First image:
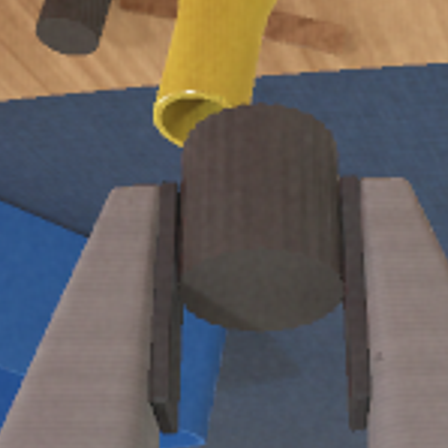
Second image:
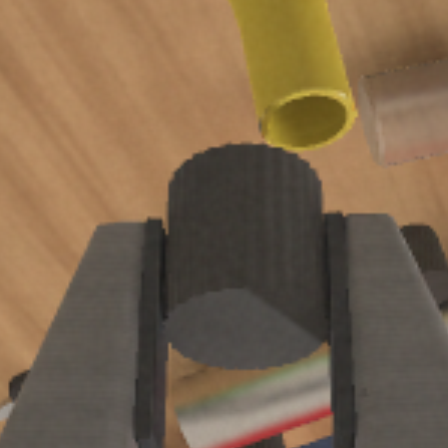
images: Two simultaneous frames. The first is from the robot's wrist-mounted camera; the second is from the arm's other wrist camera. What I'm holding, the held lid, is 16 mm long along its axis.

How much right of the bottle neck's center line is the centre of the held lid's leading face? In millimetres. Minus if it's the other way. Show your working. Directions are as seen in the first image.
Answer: Leading end at [260, 152], bottle neck at [199, 123]
Gap along the axis ≈ 5.7 mm
Pushed straight on, it lands at [266, 110]
Its miss has a component of 64.3 px right
Scale that way ≈ 9.43 px/mm
Offset = 64.3 / 9.43 = 6.8 mm
Final answer: +6.8
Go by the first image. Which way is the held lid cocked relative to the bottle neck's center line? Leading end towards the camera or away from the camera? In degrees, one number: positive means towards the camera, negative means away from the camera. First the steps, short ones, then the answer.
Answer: If it were straight, the held lid would be seen about 52° from end-on
It's seen about 53° from end-on
Its back end leans 53 - 52 = 1° away from the camera, so its leading end points towards the camera
Final answer: +1
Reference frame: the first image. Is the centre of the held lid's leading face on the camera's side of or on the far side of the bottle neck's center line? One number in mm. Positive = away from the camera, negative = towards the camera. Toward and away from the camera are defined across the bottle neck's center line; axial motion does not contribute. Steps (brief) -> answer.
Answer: The first image: leading end at [260, 152], bottle neck at [199, 123]
The second image: leading end at [245, 191], bottle neck at [308, 121]
Let g be the gap along the axis, d the offset away from the first image's camera, and s the offset to the right in the first image
s ≈ 6.8 mm
In the first image it looks 1.6 mm out along the axis: 0.77 g + 0.63 d - 0.03 s = 1.6
In the second image it looks 5.5 mm out along the axis: 0.79 g - 0.58 d - 0.2 s = 5.5
Solving: g = 5.7 mm, d = -4.1 mm
Final answer: -4.1
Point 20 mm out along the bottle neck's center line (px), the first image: [165, 279]
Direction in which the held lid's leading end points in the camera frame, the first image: [0.02, -0.84, 0.53]
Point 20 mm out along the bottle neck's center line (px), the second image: [345, 288]
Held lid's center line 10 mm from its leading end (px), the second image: [245, 274]
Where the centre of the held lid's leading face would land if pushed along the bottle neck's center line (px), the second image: [237, 147]
